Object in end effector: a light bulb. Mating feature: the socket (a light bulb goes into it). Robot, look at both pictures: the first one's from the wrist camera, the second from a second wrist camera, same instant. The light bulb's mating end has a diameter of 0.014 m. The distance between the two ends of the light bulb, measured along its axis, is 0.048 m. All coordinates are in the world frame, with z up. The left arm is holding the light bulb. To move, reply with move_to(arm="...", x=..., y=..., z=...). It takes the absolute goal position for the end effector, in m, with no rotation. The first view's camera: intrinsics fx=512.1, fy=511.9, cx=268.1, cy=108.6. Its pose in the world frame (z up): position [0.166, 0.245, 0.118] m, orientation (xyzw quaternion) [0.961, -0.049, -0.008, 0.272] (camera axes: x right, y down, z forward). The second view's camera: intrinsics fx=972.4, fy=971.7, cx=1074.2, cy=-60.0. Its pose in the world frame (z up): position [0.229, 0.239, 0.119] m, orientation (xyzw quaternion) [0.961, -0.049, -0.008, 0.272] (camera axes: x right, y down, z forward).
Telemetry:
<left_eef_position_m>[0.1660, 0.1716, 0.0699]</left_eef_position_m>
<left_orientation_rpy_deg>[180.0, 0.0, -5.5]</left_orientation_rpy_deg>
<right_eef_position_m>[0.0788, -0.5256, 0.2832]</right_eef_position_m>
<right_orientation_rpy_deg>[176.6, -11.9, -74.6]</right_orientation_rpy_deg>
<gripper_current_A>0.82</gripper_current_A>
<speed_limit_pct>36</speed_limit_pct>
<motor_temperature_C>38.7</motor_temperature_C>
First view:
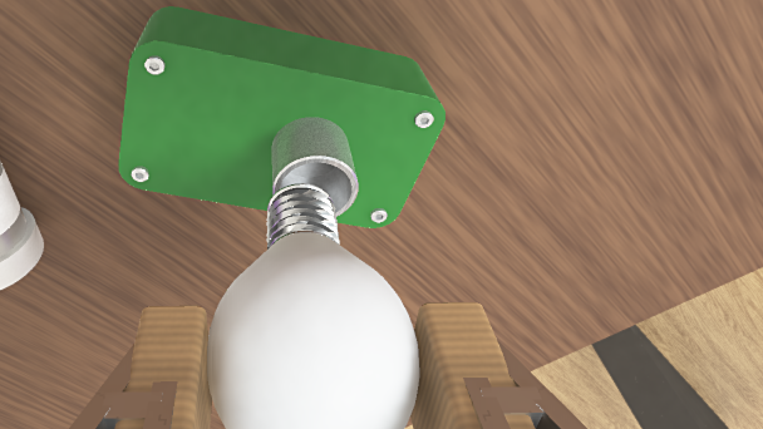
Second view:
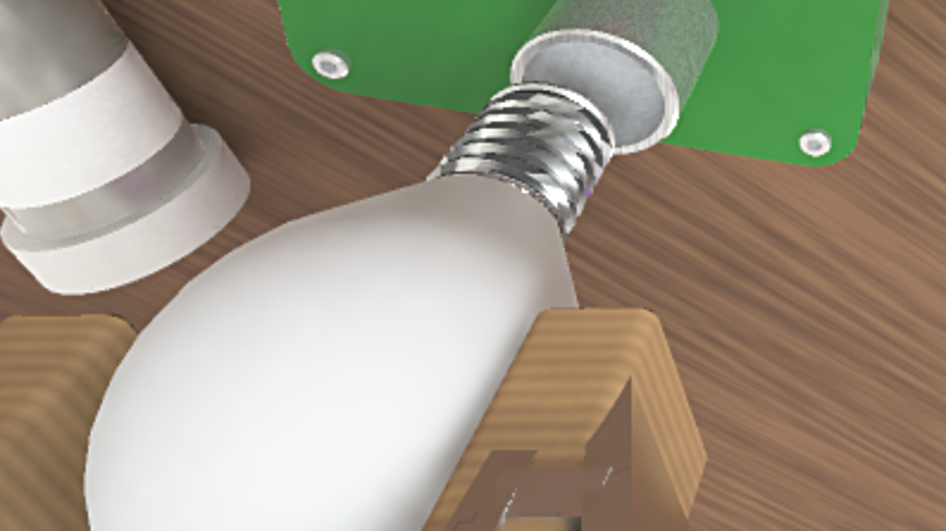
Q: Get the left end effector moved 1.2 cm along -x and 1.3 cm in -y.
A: move_to(arm="left", x=0.1540, y=0.1586, z=0.0699)
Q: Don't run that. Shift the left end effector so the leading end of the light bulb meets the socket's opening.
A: move_to(arm="left", x=0.1694, y=0.1726, z=0.0665)
